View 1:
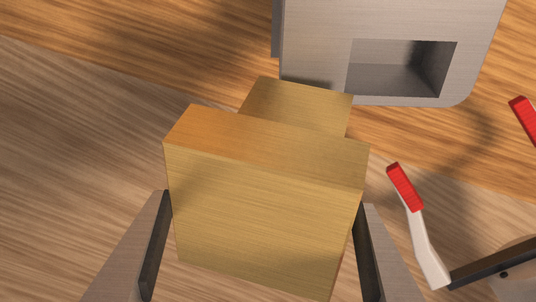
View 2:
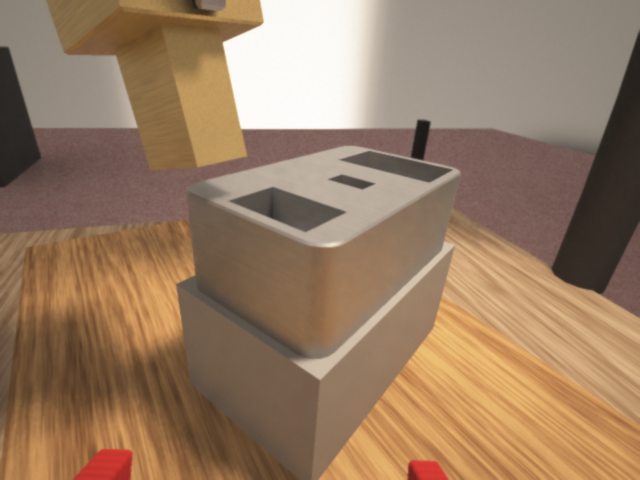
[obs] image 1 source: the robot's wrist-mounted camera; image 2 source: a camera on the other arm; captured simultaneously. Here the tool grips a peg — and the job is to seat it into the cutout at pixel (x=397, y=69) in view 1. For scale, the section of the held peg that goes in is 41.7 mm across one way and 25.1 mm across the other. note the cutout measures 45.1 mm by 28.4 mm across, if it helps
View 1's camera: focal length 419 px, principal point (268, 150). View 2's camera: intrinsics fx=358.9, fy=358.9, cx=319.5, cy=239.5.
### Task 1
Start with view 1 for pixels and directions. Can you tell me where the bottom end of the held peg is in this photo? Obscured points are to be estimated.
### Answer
(302, 108)

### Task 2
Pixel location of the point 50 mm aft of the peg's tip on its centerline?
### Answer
(272, 184)

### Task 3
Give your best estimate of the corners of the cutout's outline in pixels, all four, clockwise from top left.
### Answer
(352, 38), (457, 41), (438, 98), (343, 94)

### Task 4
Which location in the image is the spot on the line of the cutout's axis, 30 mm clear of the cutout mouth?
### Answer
(414, 106)

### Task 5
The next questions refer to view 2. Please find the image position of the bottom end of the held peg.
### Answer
(197, 163)

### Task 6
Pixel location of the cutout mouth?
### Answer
(287, 206)

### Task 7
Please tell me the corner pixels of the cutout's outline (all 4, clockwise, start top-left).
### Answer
(227, 200), (272, 186), (347, 212), (305, 232)

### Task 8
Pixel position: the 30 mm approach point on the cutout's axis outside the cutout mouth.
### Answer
(288, 136)

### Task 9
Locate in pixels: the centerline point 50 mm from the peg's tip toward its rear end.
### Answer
(166, 41)

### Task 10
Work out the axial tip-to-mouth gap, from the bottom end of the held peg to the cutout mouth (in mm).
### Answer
12.7 mm

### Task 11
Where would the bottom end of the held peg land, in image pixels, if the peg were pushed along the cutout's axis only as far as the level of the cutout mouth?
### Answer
(199, 189)

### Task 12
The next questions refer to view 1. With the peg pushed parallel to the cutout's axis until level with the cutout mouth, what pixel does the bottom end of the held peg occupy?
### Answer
(301, 93)

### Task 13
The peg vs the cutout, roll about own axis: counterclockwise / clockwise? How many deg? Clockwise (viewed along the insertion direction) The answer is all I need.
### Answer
Clockwise, 2 deg

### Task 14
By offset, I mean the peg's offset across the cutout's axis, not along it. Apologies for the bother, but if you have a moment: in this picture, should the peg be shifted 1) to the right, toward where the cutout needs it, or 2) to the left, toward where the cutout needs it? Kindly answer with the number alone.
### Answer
1

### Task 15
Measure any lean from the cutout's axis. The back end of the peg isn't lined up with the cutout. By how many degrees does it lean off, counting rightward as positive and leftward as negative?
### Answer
-14°

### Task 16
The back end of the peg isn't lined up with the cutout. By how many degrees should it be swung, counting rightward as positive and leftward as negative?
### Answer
+14°

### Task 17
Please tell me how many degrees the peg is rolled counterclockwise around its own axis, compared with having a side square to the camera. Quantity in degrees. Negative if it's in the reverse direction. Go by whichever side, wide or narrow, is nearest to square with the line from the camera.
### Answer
11

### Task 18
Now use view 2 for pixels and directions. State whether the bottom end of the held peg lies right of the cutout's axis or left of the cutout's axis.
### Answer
Left

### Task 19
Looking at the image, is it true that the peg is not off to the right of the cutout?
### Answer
Yes
